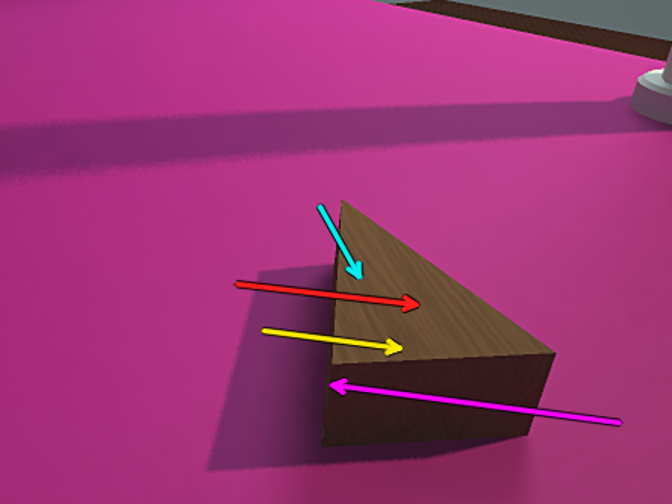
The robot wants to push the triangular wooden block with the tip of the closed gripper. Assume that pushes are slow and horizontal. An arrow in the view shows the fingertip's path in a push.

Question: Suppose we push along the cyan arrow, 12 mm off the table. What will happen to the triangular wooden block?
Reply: It slides along with almost no turn.
